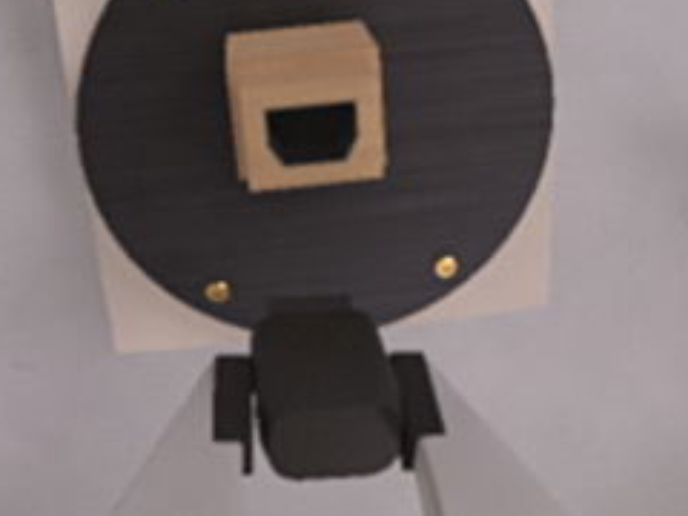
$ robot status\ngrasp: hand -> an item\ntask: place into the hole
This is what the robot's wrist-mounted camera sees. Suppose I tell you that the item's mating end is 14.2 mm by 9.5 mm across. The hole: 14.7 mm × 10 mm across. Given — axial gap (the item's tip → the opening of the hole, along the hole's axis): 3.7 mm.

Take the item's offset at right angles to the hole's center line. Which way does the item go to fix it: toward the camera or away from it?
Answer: Toward the camera, 32 mm.
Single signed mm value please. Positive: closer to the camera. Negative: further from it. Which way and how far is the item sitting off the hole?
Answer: -32
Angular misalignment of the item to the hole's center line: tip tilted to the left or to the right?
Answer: Left
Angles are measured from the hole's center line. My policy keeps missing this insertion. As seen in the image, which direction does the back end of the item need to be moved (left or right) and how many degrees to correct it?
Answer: Left, 3 degrees
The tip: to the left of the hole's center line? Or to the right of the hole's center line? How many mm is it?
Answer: Left, 6 mm
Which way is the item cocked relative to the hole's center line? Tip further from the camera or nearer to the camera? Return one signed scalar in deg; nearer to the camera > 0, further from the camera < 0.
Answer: +1
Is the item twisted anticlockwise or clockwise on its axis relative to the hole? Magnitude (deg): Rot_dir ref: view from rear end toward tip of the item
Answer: Clockwise, 6 deg
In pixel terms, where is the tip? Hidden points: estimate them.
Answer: (306, 318)
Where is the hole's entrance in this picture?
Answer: (312, 134)
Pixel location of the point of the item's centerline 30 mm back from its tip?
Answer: (331, 425)
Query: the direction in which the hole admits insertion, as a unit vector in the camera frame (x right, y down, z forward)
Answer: [0.00, -0.27, 0.96]
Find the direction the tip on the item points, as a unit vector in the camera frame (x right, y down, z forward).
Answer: [-0.05, -0.28, 0.96]
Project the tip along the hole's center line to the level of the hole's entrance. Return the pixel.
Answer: (304, 307)
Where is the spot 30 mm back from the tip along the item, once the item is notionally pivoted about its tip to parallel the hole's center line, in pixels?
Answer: (320, 424)
